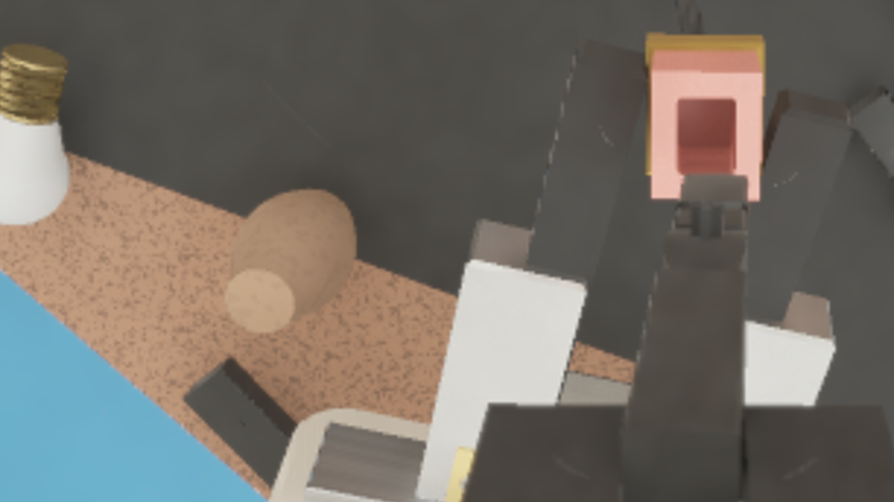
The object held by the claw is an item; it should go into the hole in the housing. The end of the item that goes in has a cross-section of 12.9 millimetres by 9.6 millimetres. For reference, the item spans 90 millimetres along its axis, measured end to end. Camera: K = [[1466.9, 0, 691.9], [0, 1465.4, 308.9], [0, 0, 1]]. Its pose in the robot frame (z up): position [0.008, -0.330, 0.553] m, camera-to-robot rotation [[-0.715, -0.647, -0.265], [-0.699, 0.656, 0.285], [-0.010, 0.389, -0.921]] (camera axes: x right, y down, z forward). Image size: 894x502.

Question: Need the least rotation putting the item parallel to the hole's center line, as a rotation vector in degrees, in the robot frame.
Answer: [4, -1, 0]

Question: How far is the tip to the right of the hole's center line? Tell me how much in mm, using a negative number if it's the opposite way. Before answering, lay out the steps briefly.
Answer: Tip at (715,215), hole at (706,136)
Gap along the axis ≈ 36.9 mm
Pushed straight in, it lands at (711,159)
Its miss has a component of 5.4 px to the right
Scale that way ≈ 5.89 px/mm
Offset = 5.4 / 5.89 = 0.9 mm
Answer: 0.9

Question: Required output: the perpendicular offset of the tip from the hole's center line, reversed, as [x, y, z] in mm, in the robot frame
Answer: [3.4, -2.1, -0.3]

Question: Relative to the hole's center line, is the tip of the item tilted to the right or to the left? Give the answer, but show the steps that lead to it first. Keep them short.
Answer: Tip at (715,215)
50 mm back along its center line: (700,345)
If it were straight, that would be at (722,329)
The difference has a component of 22.7 px to the left
At about 8.74 px/mm, that's 22.7 / 8.74 = 2.6 mm
Its tail end leans asin(2.6 / 50) = 3° that way, so its tip points to the right
Answer: Right

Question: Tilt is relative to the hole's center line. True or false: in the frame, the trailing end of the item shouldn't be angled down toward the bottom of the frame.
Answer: True

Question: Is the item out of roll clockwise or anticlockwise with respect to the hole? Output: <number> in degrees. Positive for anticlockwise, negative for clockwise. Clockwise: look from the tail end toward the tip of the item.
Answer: 0

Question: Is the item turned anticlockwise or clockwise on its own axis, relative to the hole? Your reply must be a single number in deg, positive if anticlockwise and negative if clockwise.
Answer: 0

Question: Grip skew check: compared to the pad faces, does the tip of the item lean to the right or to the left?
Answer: Right

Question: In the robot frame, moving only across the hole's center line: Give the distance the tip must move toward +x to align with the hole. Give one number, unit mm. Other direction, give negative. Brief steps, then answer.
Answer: Move to the right ≈ -0.9 mm, along [-0.72, -0.70, -0.01]
Move toward the bottom of the picture ≈ -3.9 mm, along [-0.70, 0.71, 0.07]
x: -0.9 × -0.72 + -3.9 × -0.7 = 3.4 mm
Answer: 3.4

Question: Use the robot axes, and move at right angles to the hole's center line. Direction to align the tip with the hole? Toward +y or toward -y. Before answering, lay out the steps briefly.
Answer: Move to the right ≈ -0.9 mm, along [-0.72, -0.70, -0.01]
Move toward the bottom of the picture ≈ -3.9 mm, along [-0.70, 0.71, 0.07]
y: -0.9 × -0.7 + -3.9 × 0.71 = -2.1 mm
Answer: -y

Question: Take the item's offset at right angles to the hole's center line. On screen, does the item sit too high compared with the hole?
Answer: No

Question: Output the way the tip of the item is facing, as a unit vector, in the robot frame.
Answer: [-0.05, 0.00, -1.00]
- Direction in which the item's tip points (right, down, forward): [0.05, -0.36, 0.93]
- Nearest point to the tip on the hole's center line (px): (709,189)
